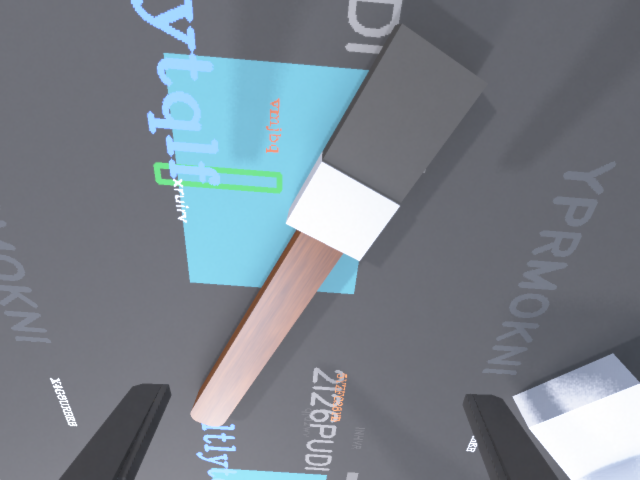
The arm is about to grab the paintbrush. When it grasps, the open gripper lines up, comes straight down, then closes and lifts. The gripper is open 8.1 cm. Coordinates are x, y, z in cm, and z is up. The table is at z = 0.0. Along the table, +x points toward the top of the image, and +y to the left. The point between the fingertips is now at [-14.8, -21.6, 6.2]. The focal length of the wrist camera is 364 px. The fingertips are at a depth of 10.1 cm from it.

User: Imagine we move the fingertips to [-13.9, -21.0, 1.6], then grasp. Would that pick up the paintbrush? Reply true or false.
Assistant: false

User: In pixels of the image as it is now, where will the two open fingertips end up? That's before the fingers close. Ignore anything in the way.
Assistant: [195, 270] and [411, 277]
